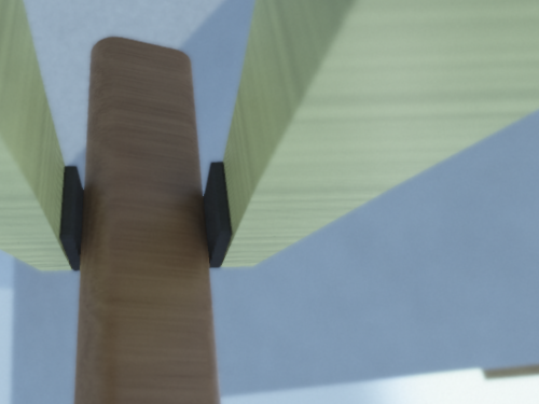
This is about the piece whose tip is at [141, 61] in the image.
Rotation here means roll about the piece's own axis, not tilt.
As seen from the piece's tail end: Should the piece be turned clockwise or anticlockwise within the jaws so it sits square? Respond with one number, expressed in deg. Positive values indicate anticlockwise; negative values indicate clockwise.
18
